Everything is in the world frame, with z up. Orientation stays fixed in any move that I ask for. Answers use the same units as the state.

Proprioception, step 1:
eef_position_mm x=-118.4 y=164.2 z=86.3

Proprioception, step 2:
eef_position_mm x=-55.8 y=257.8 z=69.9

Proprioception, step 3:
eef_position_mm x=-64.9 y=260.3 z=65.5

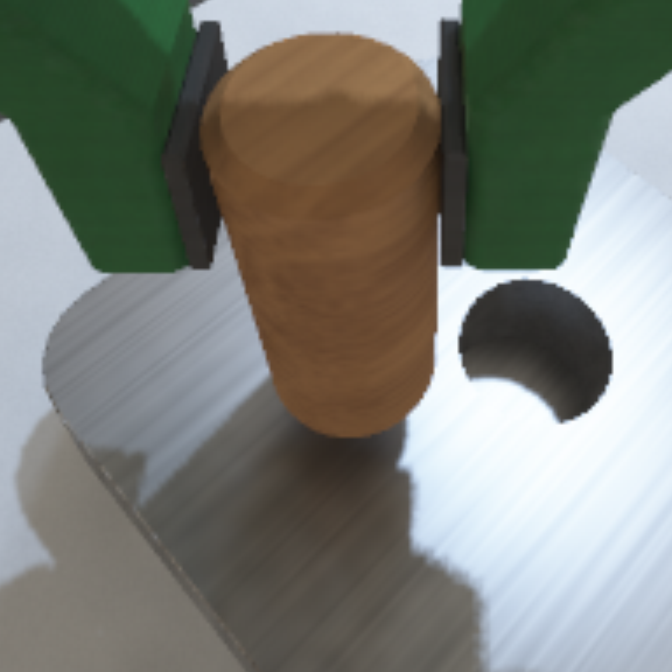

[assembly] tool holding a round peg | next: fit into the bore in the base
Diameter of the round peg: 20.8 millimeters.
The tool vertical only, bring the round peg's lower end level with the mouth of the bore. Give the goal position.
x=-64.9 y=260.3 z=56.7

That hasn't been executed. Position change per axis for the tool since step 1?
x=53.5 y=96.1 z=-20.8

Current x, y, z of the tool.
x=-64.9 y=260.3 z=65.5

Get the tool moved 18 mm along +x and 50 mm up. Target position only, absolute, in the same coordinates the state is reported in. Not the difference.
x=-46.9 y=260.3 z=115.5
